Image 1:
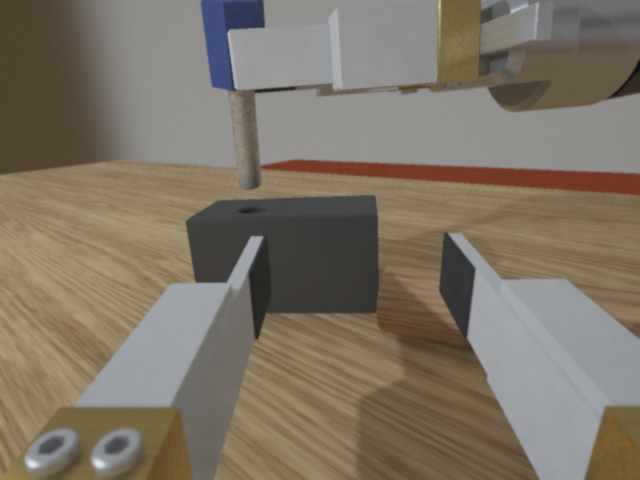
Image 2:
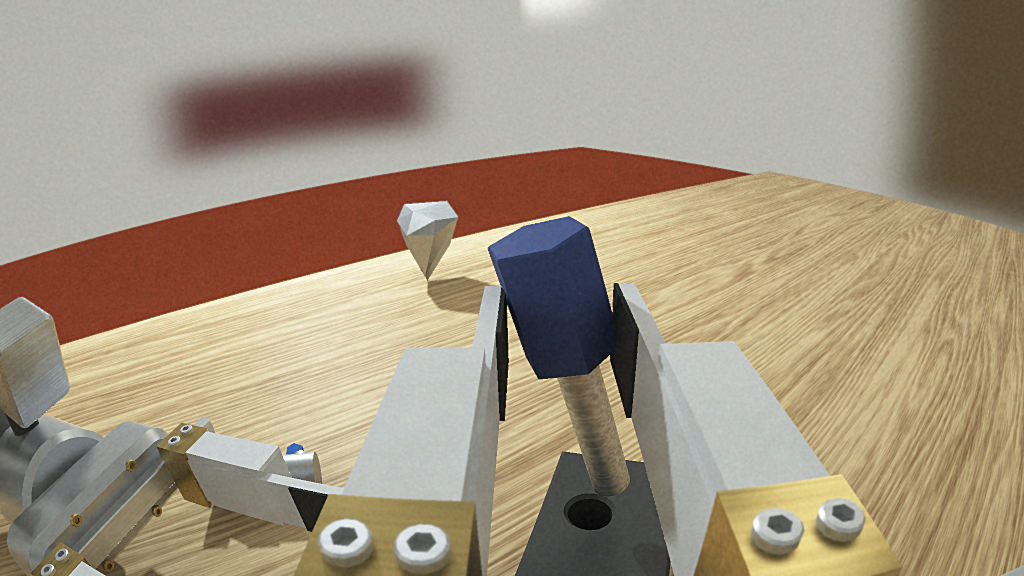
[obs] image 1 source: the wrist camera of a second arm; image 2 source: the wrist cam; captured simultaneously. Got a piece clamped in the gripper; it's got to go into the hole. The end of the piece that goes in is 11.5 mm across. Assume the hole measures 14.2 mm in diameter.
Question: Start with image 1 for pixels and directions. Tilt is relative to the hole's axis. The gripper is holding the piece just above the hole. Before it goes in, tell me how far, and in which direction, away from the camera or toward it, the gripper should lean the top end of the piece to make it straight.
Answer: 16 degrees, away from the camera
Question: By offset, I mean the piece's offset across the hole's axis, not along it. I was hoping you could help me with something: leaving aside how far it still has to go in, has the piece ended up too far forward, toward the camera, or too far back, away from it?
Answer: back
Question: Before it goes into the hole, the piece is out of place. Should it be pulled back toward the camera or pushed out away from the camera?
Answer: Pulled back
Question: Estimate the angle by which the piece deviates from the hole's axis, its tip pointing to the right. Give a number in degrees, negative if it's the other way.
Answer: -1
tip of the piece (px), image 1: [250, 185]
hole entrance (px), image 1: [253, 209]
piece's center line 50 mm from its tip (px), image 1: [240, 81]
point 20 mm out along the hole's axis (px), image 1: [248, 169]
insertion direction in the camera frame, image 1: [0.06, 0.95, 0.30]
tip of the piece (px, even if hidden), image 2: [611, 484]
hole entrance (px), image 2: [590, 511]
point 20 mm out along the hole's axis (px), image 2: [594, 464]
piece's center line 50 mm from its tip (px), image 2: [571, 348]
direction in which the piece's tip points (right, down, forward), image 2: [0.30, 0.88, 0.36]
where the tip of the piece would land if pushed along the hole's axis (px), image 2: [609, 509]
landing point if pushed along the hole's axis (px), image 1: [252, 206]
